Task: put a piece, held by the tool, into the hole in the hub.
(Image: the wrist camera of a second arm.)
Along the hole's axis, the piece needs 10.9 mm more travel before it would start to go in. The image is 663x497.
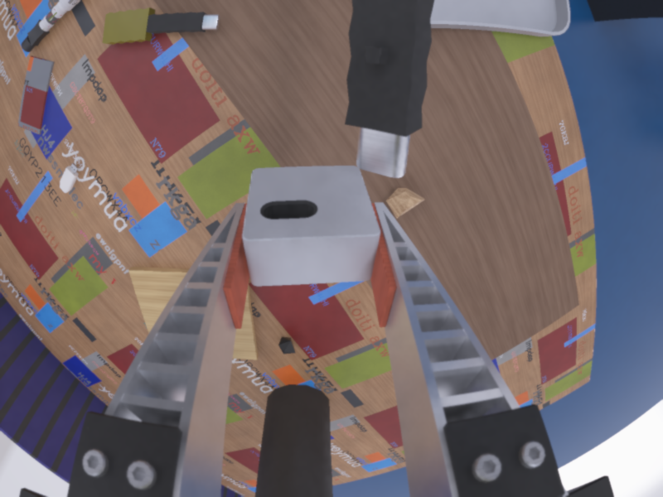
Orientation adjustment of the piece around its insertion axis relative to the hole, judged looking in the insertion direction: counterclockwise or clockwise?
counterclockwise
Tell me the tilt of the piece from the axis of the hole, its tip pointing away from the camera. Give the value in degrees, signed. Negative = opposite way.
-8.5
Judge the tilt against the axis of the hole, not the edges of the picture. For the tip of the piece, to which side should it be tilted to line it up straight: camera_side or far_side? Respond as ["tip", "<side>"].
["tip", "far_side"]
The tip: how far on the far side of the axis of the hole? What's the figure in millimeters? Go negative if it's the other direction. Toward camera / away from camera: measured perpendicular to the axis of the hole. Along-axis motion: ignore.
+3.2
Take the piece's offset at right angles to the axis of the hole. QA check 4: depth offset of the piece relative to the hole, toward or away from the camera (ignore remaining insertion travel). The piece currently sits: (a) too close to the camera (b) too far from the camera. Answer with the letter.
b
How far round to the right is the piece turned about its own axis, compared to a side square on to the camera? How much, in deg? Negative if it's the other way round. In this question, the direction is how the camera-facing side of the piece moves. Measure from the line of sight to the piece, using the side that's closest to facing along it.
-22.6
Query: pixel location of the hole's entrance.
(288, 209)
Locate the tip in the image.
(380, 169)
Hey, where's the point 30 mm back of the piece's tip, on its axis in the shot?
(391, 40)
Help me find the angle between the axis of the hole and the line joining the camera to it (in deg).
52.7°
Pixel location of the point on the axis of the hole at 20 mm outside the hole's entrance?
(286, 135)
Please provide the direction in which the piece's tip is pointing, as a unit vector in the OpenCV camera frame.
[-0.03, 0.81, 0.58]
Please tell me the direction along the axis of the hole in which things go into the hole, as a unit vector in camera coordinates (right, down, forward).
[-0.05, 0.72, 0.70]
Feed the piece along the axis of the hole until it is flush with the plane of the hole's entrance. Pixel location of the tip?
(374, 206)
